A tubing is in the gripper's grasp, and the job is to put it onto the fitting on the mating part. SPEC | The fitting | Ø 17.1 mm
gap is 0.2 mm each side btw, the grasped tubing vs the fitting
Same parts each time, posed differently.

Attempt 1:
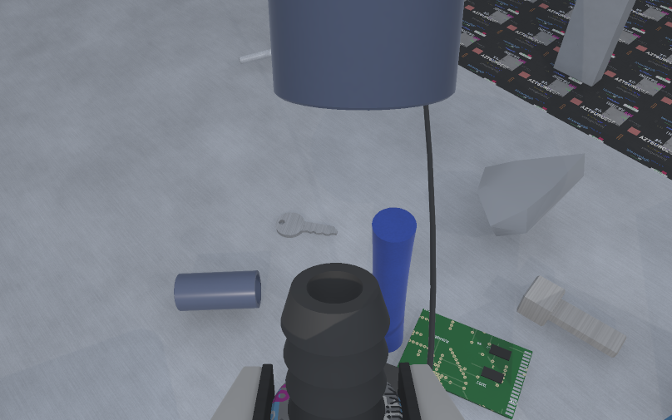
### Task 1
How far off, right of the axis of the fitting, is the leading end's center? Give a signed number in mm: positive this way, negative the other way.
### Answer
3.8
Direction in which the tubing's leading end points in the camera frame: [0.01, 0.88, 0.47]
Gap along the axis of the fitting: 29.0 mm

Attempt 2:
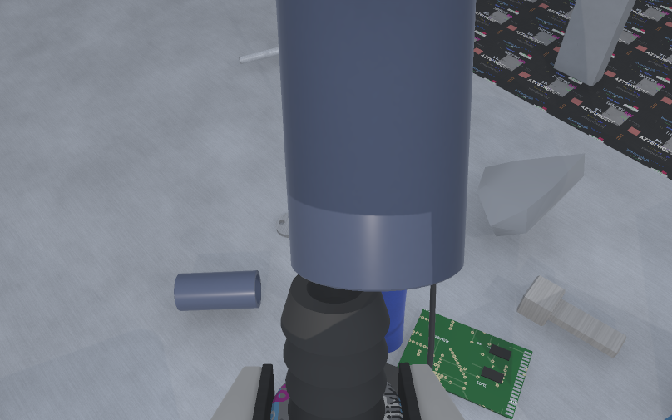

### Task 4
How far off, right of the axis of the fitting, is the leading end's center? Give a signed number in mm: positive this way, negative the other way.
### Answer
5.7
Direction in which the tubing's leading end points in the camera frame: [0.03, 0.96, 0.29]
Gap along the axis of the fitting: 9.5 mm

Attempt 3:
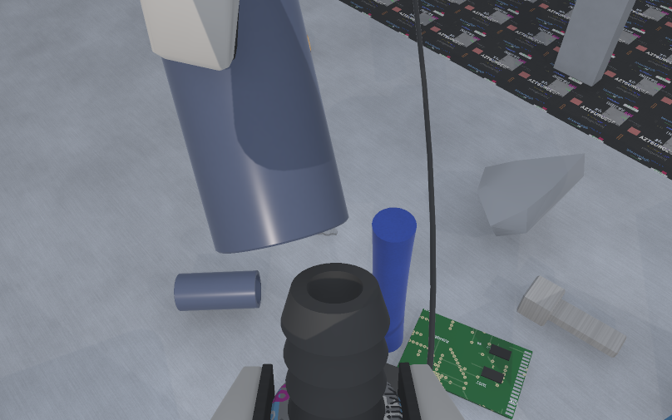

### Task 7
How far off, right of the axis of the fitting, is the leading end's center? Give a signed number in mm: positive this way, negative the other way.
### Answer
-7.6
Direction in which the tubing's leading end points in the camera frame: [0.23, 0.96, 0.17]
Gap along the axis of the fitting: 4.4 mm

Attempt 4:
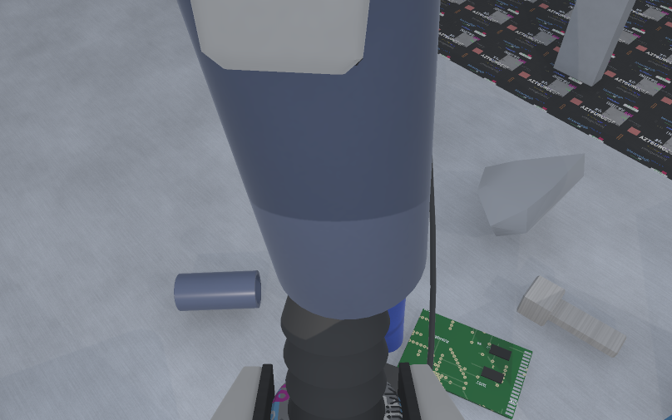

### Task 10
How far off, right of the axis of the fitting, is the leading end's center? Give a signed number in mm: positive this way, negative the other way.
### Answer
2.2
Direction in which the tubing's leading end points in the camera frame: [0.12, 0.59, 0.80]
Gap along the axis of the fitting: 6.0 mm

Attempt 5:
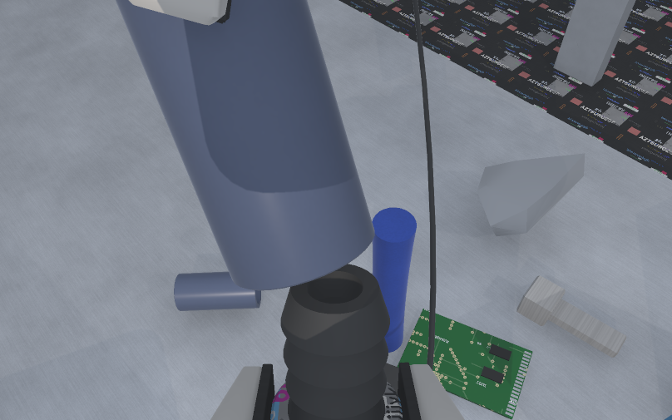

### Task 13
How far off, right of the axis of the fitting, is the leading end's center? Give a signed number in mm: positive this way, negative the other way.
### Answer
-4.5
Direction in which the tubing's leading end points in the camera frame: [0.29, 0.89, 0.36]
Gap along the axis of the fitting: 5.6 mm
